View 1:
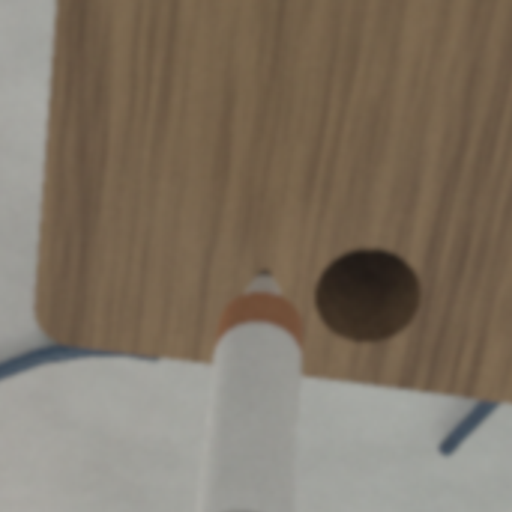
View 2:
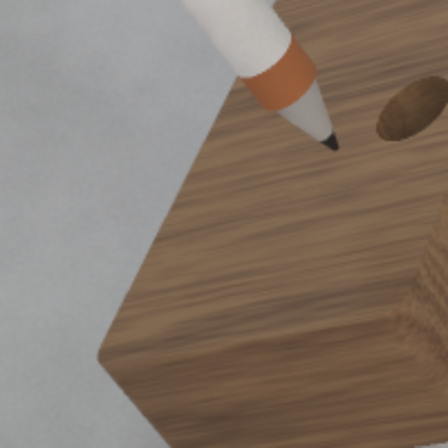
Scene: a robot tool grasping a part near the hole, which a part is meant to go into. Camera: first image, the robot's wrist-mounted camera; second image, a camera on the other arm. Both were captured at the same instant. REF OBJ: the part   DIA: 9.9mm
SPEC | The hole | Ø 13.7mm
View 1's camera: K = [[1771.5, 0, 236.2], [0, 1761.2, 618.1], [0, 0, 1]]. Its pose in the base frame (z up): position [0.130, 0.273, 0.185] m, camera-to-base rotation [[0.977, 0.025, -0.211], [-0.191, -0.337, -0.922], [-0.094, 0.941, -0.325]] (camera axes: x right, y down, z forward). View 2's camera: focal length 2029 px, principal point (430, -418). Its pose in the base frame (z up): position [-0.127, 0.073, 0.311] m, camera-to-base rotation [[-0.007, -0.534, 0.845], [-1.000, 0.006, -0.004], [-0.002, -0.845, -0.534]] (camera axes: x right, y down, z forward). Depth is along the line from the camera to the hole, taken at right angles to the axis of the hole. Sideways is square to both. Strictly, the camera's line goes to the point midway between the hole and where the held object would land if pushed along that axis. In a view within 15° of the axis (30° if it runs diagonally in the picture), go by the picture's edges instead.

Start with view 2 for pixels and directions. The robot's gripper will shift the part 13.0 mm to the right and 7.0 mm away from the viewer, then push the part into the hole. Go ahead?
Yes. It's already straight, so go ahead.
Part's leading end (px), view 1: (265, 272)
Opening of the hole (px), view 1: (367, 296)
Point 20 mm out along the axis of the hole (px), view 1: (373, 377)
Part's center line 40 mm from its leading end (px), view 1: (250, 455)
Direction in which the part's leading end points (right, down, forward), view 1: [0.05, -0.64, 0.77]
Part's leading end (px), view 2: (336, 149)
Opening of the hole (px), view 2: (413, 108)
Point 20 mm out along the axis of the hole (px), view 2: (346, 16)
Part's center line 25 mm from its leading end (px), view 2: (247, 32)
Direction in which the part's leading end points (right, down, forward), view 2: [0.51, 0.79, 0.35]
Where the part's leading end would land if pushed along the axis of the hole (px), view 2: (360, 180)
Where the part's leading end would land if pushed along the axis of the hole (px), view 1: (266, 246)
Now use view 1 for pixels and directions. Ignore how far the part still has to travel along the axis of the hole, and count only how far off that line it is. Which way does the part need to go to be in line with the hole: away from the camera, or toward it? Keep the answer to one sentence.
It needs to go away from the camera.
